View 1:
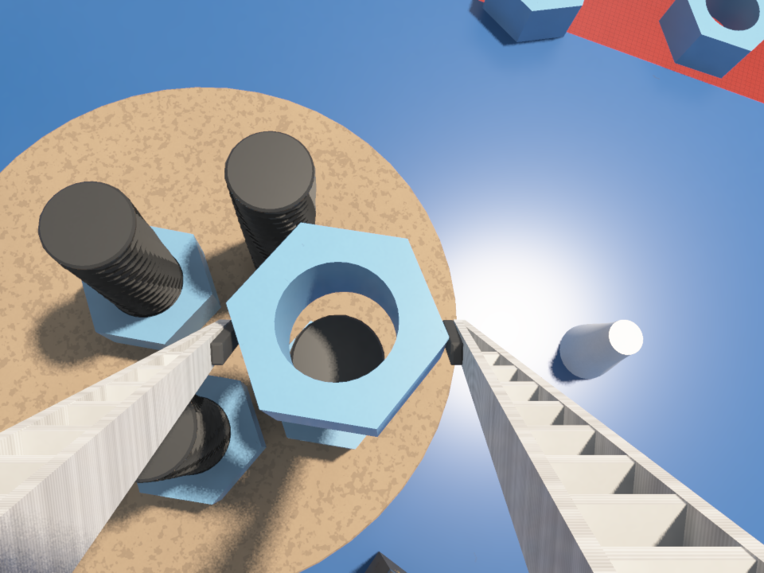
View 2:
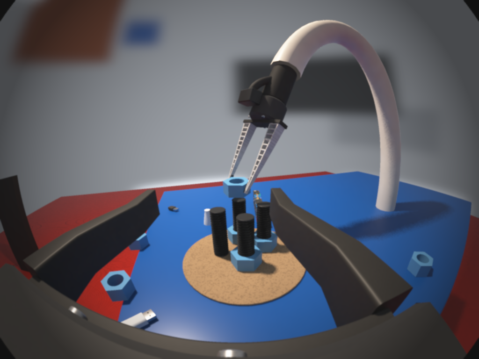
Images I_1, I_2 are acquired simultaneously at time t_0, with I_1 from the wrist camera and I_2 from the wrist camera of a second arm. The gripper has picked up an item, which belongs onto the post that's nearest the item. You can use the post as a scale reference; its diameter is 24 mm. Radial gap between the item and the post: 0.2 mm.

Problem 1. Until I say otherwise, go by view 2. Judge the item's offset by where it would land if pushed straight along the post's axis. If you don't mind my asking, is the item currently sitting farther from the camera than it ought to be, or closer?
closer
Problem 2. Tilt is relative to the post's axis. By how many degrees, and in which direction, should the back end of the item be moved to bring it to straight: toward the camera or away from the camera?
6.6°, away from the camera
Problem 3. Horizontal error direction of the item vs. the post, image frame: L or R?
L
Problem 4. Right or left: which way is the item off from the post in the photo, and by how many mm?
Left, 2.4 mm
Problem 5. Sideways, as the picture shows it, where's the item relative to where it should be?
Too far left
